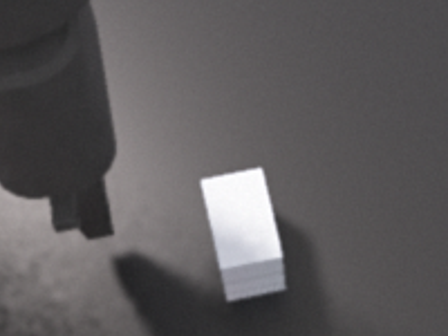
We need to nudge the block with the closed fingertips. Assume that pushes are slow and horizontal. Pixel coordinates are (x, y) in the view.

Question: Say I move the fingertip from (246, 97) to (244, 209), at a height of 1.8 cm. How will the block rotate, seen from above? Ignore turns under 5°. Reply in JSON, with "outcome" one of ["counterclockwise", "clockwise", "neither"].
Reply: {"outcome": "neither"}
